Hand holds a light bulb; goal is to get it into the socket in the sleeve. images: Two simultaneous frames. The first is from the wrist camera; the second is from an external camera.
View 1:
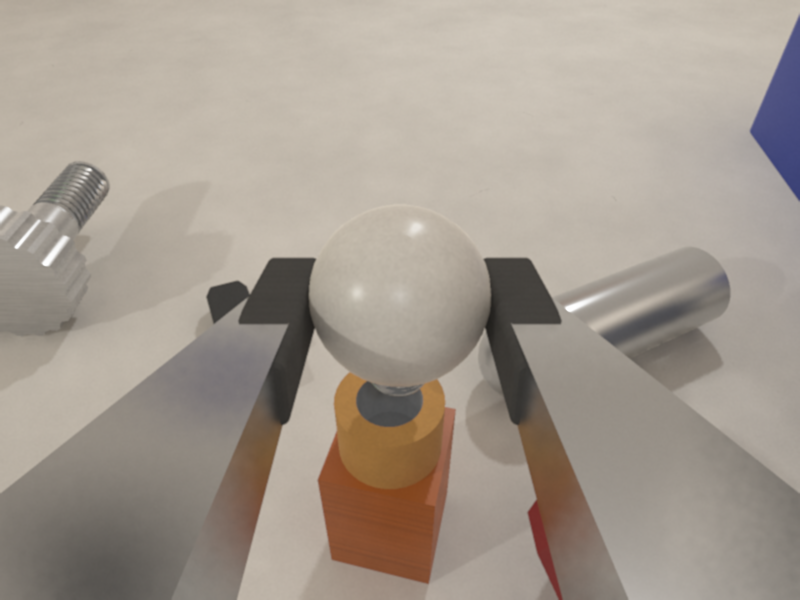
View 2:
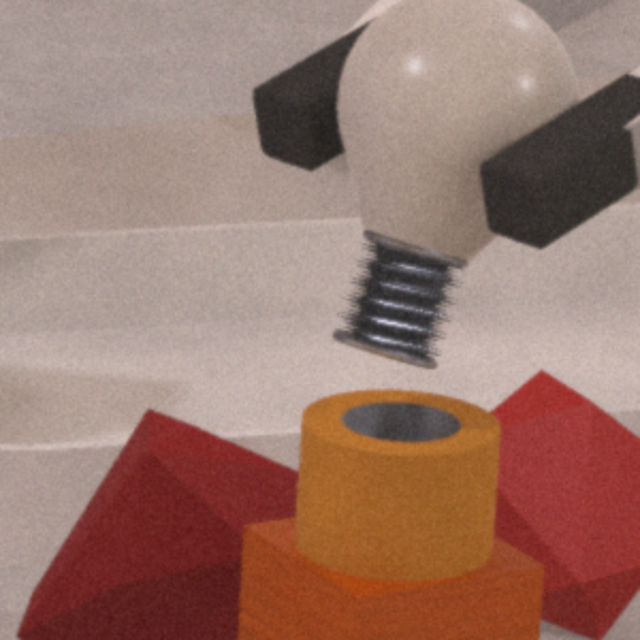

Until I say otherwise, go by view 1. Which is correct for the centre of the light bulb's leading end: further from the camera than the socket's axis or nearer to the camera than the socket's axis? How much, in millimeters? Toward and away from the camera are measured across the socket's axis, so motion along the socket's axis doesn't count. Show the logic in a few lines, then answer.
View 1: lower end at (398, 366), socket at (389, 399)
View 2: lower end at (383, 354), socket at (401, 422)
Let g be the gap along the axis, d the offset away from view 1's camera, and s the offset to the right in view 1
s ≈ 2.0 mm
In view 1 it looks 6.7 mm out along the axis: 0.62 g + 0.78 d - 0.01 s = 6.7
In view 2 it looks 8.1 mm out along the axis: 0.94 g - 0.25 d + 0.22 s = 8.1
Solving: g = 8.6 mm, d = 1.8 mm
=> Further, 1.8 mm
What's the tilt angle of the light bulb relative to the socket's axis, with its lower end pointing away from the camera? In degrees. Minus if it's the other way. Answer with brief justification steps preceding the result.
Lower end at (398, 366)
30 mm back along its center line: (399, 299)
If it were straight, that would be at (398, 253)
The difference has a component of 38.4 px nearer to the camera
At about 3.7 px/mm, that's 38.4 / 3.7 = 10.4 mm
Its upper end leans asin(10.4 / 30) = 20° that way, so its lower end points further from the camera
=> 20
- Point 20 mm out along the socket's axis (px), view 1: (388, 334)
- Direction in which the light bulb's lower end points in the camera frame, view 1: [-0.01, 0.47, 0.88]
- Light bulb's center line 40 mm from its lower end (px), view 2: (479, 38)
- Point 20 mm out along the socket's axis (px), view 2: (411, 266)
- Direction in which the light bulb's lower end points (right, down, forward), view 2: [-0.29, 0.95, 0.07]
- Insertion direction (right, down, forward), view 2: [-0.07, 0.94, 0.34]
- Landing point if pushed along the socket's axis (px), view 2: (379, 420)
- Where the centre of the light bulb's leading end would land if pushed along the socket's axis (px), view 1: (398, 392)
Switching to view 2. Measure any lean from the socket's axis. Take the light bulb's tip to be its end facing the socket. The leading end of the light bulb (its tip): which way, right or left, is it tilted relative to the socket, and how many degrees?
Left, 13°
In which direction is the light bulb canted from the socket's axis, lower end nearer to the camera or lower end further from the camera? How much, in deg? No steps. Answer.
Nearer, 16°
